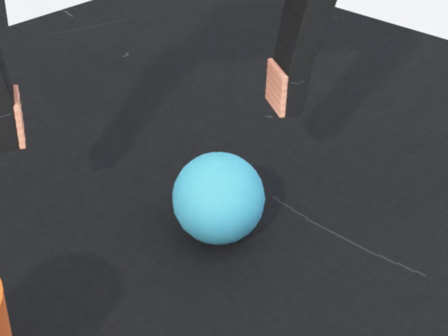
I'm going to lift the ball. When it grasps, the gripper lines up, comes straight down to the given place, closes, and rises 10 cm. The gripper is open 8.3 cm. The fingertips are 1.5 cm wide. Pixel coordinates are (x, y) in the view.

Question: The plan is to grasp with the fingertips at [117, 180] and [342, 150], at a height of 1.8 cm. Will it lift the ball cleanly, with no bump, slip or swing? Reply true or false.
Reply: false
